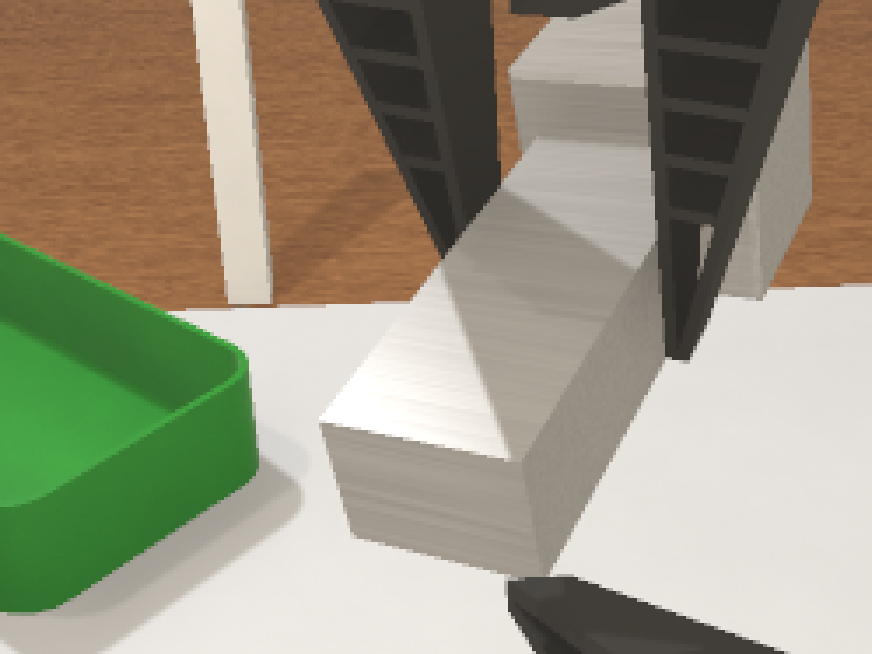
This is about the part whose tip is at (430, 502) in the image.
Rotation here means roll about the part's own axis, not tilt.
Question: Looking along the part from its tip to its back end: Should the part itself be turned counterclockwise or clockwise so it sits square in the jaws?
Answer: Clockwise
